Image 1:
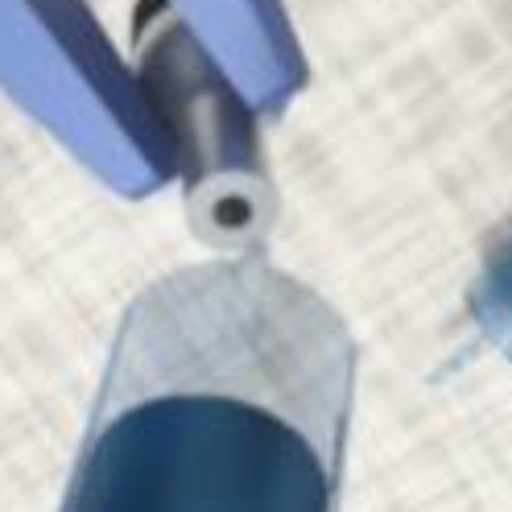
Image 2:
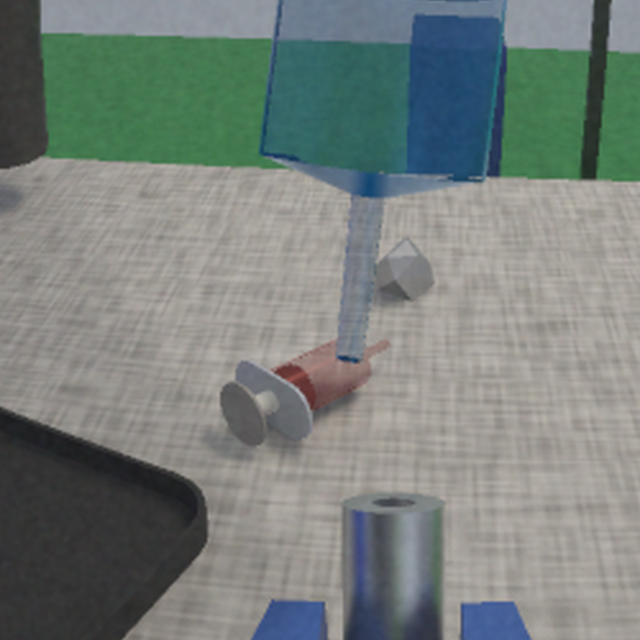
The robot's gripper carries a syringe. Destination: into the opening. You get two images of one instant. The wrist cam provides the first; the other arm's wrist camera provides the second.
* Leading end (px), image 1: [256, 250]
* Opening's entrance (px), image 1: [232, 212]
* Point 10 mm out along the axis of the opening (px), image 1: [239, 262]
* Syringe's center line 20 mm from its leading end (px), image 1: [234, 361]
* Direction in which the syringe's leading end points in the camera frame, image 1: [0.20, -0.38, 0.90]
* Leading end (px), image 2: [348, 359]
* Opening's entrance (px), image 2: [393, 502]
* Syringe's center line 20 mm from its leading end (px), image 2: [371, 169]
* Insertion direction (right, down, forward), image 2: [0.00, 0.98, -0.18]
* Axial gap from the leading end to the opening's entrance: 16.0 mm
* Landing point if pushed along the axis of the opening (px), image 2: [349, 508]
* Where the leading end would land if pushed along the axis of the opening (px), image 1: [244, 170]
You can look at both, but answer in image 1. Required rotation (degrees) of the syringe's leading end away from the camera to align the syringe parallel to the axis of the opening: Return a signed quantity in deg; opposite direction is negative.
-4
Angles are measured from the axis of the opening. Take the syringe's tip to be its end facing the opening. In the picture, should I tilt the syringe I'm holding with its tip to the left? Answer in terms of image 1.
Yes
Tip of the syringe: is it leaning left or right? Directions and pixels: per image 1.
Right.
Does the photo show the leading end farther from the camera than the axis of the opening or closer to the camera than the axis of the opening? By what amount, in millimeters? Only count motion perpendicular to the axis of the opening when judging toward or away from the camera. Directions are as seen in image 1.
5.4 mm closer
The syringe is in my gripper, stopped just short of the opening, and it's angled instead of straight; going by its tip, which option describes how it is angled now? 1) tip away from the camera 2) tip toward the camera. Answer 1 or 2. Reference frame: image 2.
1
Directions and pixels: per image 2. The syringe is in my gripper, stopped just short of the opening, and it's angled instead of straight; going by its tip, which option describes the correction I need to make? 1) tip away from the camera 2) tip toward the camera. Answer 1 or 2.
2
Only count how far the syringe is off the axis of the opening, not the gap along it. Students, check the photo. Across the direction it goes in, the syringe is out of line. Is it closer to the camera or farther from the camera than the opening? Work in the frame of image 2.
Closer
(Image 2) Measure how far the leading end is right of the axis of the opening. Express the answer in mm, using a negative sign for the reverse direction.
-4.7
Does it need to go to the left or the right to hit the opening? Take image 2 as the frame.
right
